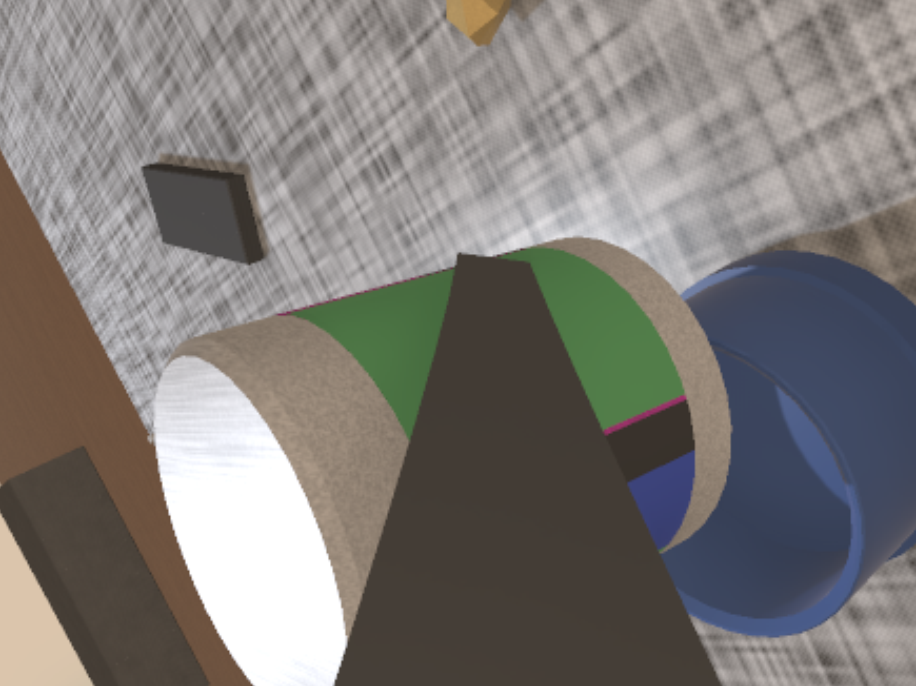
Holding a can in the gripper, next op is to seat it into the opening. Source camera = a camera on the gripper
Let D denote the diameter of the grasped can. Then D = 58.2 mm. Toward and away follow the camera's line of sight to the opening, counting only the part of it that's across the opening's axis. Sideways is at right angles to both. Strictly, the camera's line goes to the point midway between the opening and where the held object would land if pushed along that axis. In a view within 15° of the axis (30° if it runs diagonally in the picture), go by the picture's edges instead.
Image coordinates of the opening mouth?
(698, 489)
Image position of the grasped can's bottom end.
(603, 395)
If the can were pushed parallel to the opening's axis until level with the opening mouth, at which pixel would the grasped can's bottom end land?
(653, 364)
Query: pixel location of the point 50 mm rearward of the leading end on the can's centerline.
(374, 489)
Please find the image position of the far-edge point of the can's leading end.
(532, 454)
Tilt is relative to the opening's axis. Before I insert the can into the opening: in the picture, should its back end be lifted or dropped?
Dropped
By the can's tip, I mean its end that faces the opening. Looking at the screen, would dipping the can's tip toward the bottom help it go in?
No
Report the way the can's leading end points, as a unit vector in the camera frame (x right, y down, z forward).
[0.78, -0.29, 0.56]
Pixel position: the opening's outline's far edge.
(616, 538)
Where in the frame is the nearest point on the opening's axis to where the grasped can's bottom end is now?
(651, 525)
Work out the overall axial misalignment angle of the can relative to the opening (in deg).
7°
